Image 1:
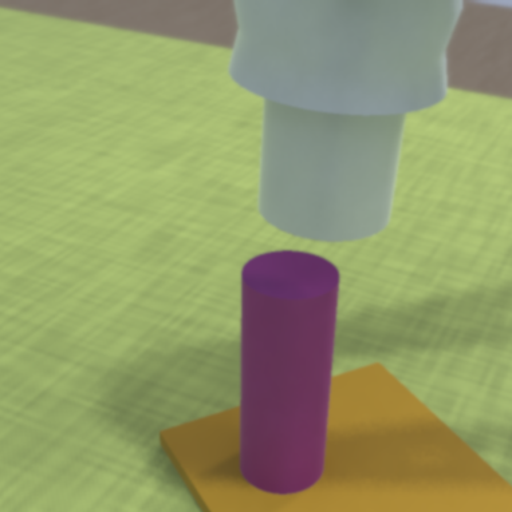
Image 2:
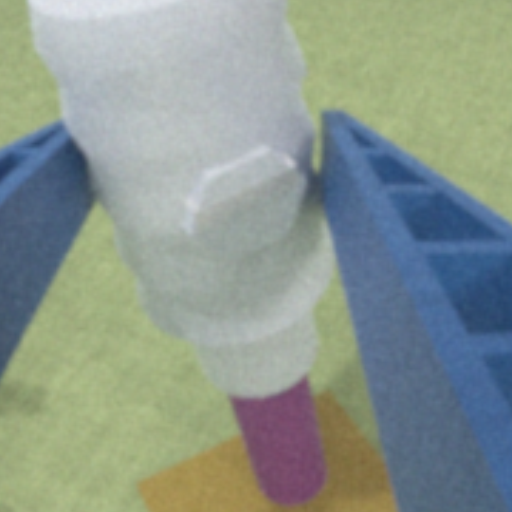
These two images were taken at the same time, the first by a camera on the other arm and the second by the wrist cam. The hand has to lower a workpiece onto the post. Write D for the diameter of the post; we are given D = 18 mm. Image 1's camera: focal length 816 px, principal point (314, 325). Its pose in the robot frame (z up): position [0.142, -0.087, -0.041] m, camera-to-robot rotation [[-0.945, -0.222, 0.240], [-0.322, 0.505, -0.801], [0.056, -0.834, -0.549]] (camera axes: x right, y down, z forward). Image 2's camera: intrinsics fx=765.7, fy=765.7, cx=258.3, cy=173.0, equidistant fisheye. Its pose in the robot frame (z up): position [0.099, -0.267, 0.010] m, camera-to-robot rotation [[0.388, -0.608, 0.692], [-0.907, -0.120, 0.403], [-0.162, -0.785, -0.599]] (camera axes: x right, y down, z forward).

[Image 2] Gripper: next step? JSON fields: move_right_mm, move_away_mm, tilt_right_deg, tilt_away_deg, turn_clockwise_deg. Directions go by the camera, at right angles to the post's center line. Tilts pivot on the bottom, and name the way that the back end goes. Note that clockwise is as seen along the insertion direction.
{"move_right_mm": 0.0, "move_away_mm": 5.5, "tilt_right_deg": 1, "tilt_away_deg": 2, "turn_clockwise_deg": 0}
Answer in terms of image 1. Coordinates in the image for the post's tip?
(290, 273)
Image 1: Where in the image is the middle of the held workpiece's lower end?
(324, 210)
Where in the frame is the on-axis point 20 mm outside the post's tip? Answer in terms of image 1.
(295, 170)
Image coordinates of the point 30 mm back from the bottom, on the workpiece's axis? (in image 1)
(342, 36)
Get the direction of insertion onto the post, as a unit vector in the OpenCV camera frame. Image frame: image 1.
[-0.06, 0.83, 0.55]
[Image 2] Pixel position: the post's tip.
(262, 365)
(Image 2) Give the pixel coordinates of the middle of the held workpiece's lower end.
(258, 348)
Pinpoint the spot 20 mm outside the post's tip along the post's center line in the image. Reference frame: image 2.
(246, 301)
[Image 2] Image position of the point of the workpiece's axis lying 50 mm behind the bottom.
(198, 144)
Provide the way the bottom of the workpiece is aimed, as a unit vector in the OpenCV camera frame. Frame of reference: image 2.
[0.18, 0.76, 0.62]
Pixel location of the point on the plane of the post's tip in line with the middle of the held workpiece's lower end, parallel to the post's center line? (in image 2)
(268, 385)
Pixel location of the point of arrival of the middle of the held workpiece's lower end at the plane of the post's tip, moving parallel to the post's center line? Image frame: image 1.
(319, 270)
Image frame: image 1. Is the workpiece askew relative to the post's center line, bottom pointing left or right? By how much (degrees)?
left, 2°
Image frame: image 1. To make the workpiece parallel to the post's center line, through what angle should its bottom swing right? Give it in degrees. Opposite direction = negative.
2
